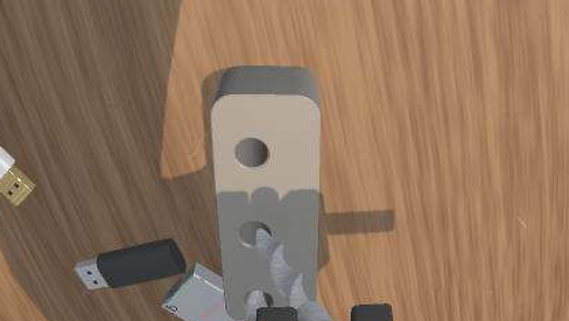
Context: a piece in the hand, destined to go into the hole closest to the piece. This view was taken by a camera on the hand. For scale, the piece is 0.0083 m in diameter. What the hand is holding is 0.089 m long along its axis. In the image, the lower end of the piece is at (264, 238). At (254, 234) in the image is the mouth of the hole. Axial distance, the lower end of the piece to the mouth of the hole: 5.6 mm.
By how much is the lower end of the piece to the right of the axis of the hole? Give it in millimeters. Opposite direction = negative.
3
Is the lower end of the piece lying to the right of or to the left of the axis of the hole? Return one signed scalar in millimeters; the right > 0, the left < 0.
3
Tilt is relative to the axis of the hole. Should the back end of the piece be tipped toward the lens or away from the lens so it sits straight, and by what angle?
Away from the lens, 15°
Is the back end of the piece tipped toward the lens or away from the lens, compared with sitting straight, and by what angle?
Toward the lens, 15°
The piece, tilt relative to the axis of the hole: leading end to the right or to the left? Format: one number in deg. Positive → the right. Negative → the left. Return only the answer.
-14
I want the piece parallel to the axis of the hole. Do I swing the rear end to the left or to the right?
left
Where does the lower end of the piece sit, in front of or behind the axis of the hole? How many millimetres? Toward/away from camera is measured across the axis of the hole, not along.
in front, 3 mm
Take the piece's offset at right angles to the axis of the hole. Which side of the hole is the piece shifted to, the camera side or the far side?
The camera side, 3 mm.
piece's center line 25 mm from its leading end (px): (284, 272)
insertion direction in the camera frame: [-0.05, -0.30, 0.95]
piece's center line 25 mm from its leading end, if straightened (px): (261, 290)
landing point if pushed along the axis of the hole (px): (265, 227)
